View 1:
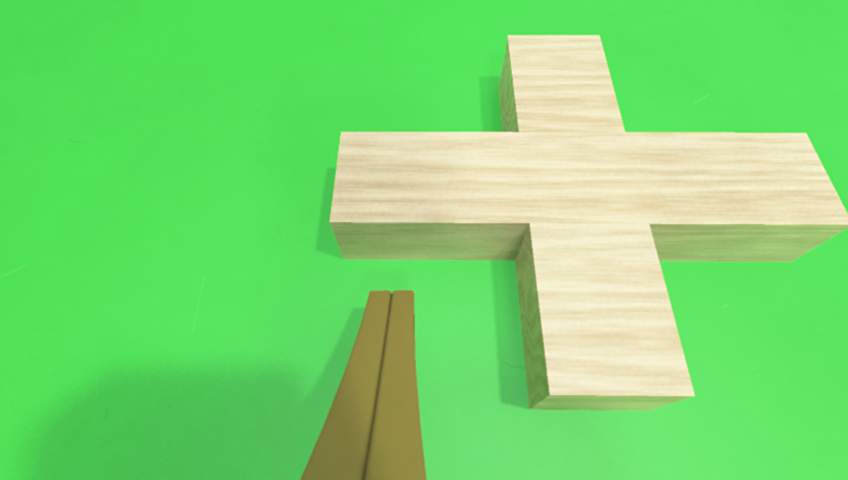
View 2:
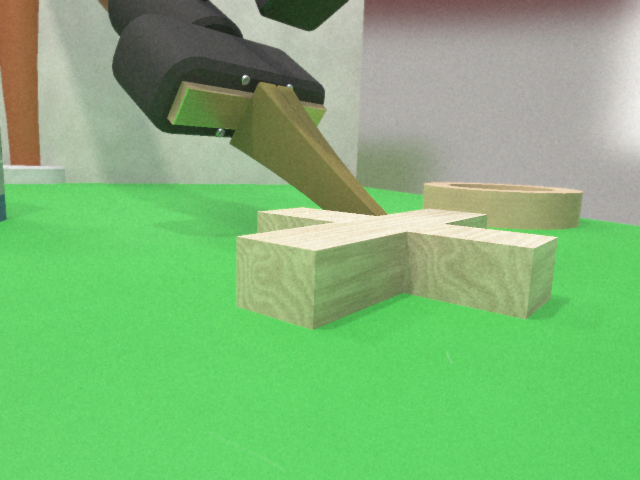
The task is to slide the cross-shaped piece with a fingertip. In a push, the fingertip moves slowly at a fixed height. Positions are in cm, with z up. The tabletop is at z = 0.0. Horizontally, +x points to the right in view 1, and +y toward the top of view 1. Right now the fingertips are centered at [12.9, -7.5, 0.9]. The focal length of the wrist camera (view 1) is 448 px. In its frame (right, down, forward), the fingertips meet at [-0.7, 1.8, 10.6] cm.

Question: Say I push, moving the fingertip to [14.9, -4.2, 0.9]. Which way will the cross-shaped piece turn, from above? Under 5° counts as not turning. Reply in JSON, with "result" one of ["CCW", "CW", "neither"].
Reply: {"result": "CW"}

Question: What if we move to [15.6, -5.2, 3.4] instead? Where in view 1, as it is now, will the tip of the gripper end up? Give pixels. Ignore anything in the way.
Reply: [516, 175]

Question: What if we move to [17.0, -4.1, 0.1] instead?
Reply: [540, 210]

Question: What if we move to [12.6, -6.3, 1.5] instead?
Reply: [379, 258]
